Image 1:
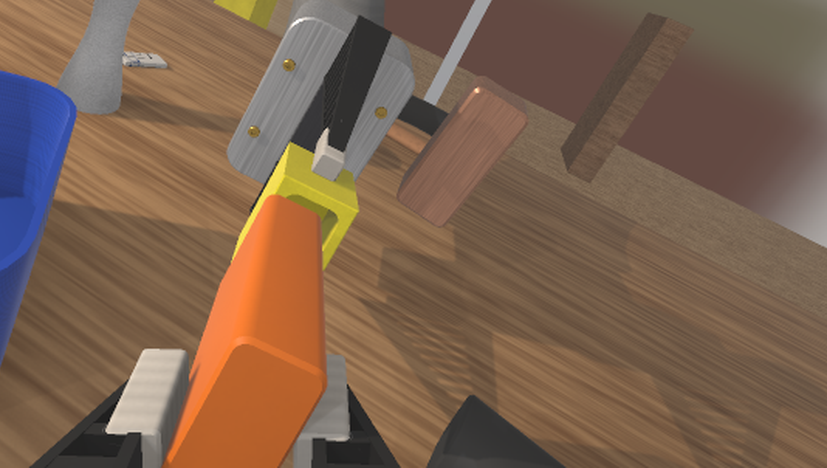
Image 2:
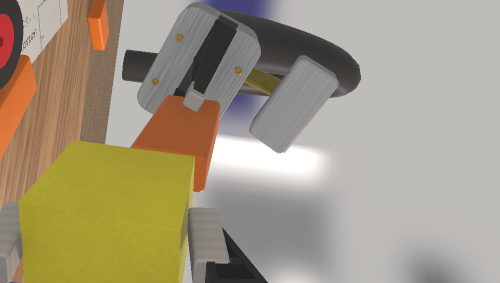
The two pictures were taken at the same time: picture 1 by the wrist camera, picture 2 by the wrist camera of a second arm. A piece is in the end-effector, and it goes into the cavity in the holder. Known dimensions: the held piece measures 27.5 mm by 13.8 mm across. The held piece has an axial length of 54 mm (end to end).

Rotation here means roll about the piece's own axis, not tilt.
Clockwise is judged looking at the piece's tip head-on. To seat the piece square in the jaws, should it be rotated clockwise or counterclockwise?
clockwise

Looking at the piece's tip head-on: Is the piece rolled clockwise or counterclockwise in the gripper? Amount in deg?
26 degrees counterclockwise
